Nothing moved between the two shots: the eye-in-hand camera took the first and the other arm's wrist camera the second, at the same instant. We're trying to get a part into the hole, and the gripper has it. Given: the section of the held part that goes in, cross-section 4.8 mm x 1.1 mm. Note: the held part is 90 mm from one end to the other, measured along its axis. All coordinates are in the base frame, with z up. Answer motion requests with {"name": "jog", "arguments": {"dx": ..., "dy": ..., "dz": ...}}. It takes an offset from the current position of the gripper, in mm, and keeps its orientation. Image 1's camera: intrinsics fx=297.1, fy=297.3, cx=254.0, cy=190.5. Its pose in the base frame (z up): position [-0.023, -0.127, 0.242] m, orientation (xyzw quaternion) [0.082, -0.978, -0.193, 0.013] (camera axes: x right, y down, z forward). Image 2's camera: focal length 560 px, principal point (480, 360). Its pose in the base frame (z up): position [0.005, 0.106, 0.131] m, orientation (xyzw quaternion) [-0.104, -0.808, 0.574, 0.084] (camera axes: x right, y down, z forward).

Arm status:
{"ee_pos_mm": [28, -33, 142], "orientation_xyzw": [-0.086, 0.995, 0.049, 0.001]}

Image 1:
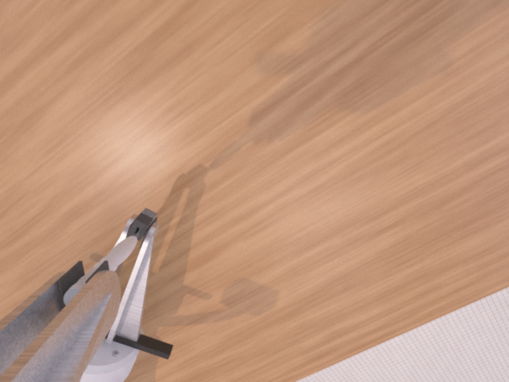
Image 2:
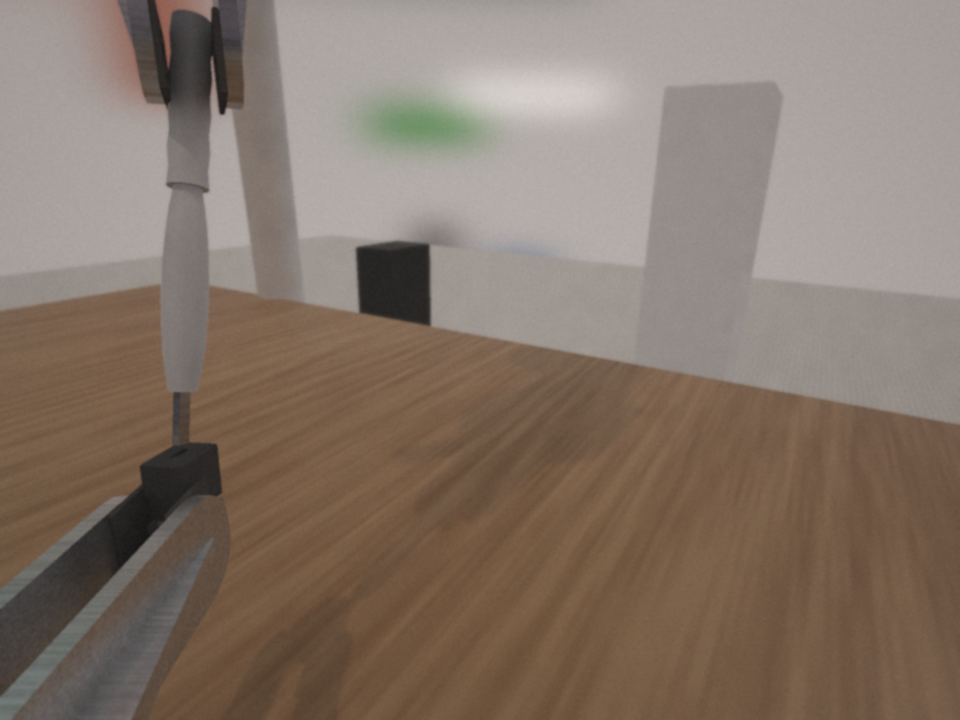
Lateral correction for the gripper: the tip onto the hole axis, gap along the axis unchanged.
{"name": "jog", "arguments": {"dx": 1, "dy": -2, "dz": 0}}
